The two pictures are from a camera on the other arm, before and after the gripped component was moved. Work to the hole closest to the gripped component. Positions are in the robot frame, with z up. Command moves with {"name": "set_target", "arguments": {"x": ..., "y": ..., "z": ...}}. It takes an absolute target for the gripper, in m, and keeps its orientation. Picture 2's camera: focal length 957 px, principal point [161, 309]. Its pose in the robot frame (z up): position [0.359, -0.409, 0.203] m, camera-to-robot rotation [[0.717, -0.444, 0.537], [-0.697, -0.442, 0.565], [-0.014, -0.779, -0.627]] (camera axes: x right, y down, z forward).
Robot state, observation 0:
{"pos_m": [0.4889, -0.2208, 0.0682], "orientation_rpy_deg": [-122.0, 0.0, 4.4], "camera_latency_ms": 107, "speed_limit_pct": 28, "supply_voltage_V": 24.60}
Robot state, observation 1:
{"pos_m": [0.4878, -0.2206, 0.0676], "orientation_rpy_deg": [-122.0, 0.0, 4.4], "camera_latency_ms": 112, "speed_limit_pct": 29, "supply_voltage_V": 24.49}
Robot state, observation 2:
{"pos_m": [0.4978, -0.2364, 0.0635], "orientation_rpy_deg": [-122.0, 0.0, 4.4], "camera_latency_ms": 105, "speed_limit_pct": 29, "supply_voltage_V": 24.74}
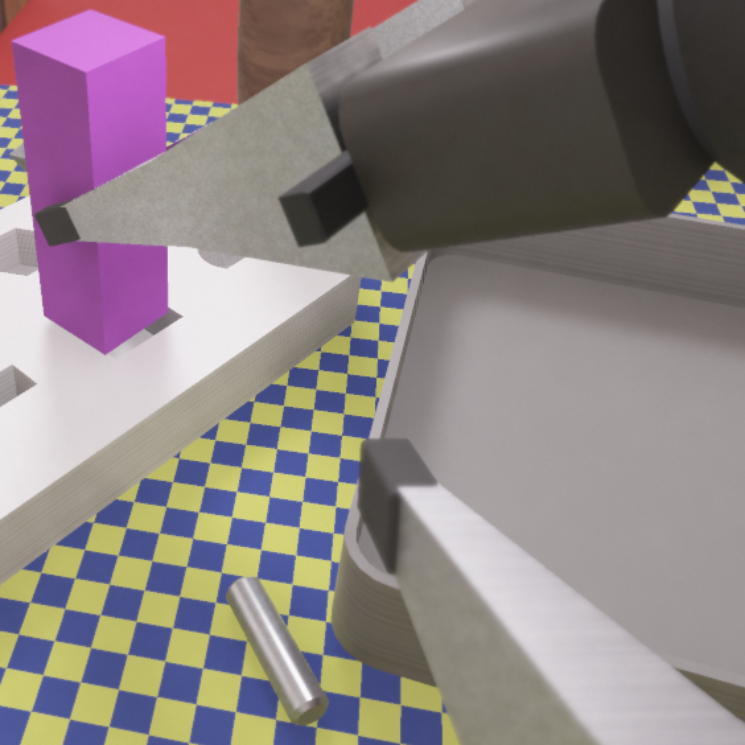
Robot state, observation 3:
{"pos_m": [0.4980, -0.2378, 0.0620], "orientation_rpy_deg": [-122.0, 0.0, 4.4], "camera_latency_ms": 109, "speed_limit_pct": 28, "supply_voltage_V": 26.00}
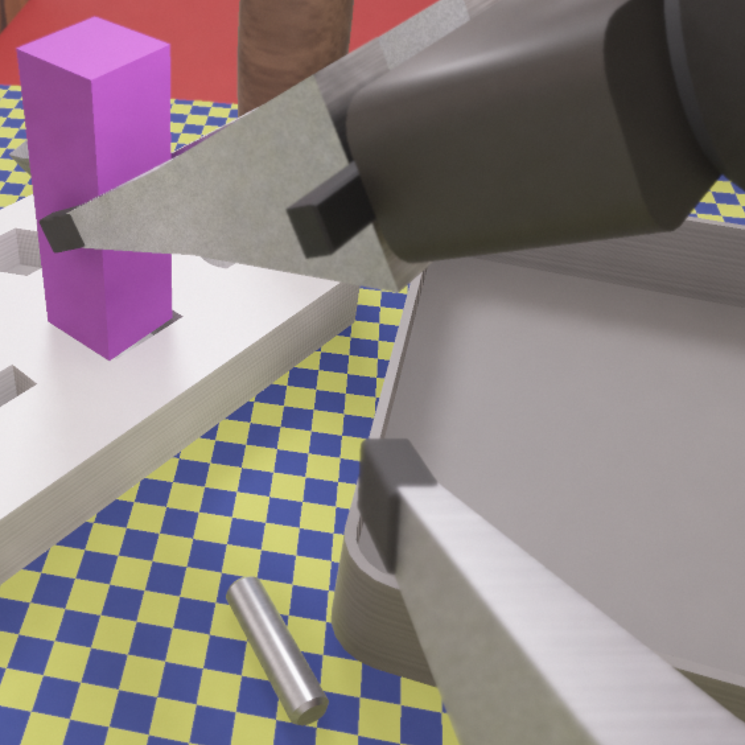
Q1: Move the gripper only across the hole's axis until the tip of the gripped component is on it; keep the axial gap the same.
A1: {"name": "set_target", "arguments": {"x": 0.5014, "y": -0.2382, "z": 0.0620}}
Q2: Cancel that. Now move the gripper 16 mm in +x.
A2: {"name": "set_target", "arguments": {"x": 0.5140, "y": -0.2378, "z": 0.0620}}
